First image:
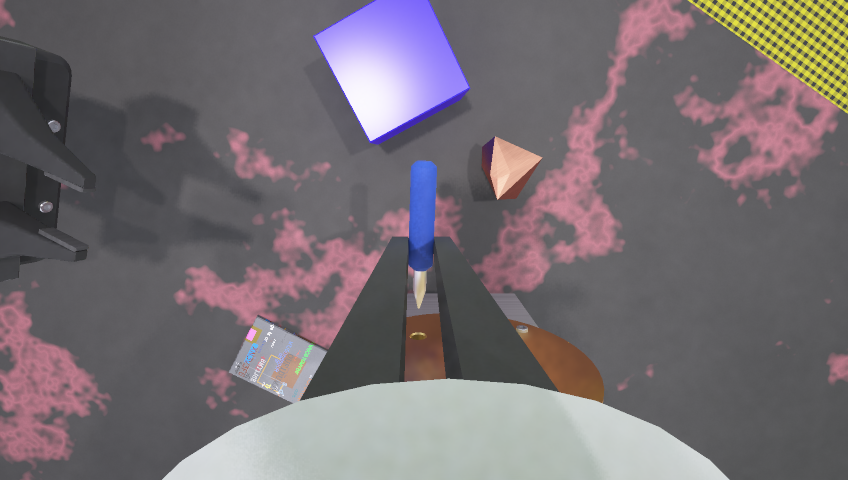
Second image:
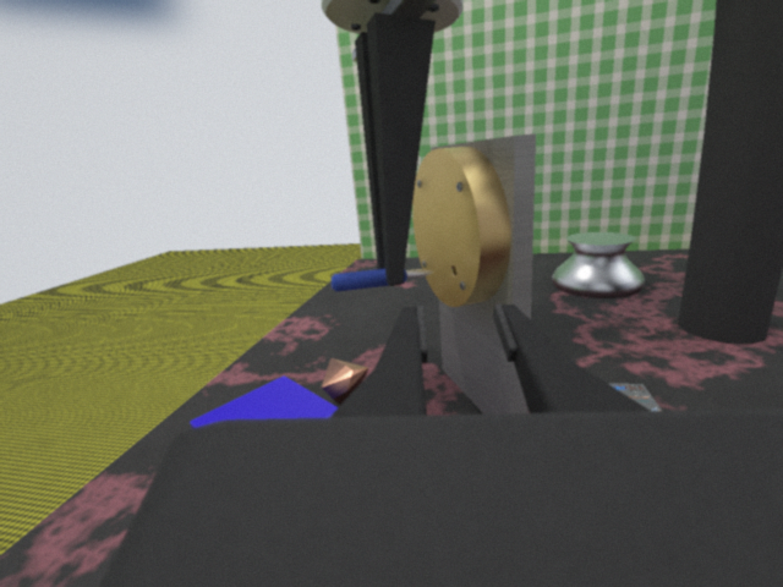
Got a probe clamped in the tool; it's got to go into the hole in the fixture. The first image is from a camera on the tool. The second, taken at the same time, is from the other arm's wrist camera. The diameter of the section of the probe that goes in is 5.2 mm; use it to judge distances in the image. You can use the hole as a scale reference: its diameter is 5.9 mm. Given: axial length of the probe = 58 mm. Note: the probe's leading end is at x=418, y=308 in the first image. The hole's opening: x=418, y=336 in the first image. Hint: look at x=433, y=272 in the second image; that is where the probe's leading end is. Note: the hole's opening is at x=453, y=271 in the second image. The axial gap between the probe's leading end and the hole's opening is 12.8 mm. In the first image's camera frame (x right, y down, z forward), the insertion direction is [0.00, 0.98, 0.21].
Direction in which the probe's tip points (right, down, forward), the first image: [-0.03, 0.97, 0.26]
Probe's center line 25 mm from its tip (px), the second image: x=390, y=276
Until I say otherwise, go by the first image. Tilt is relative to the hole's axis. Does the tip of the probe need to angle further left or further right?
Further right
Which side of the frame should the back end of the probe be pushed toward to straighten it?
Left
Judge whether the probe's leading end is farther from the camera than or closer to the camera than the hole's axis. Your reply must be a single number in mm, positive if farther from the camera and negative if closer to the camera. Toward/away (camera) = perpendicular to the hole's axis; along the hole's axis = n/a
-1.6
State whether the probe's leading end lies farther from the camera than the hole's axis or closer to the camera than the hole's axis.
Closer
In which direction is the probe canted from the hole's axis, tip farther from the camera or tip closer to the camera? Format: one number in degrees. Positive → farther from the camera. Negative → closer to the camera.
3.0
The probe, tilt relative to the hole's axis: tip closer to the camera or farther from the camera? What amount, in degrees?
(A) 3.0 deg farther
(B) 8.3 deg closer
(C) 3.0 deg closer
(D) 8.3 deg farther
A
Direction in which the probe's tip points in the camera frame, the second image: [0.96, -0.12, 0.25]
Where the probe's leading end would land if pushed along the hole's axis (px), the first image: x=418, y=337
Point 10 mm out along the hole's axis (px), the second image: x=438, y=274
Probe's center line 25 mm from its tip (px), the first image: x=421, y=247
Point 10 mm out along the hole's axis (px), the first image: x=418, y=313
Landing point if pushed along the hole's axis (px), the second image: x=453, y=268
